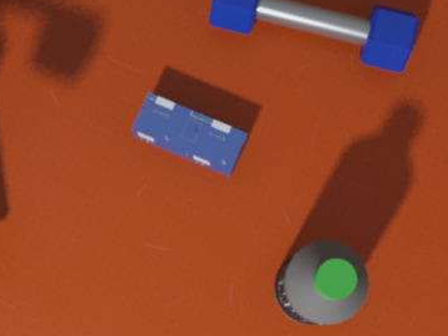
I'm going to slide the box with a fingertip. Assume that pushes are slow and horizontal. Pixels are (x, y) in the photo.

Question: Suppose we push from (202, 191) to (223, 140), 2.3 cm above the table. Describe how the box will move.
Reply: It slides, and turns counterclockwise by about 35° (seen from above).
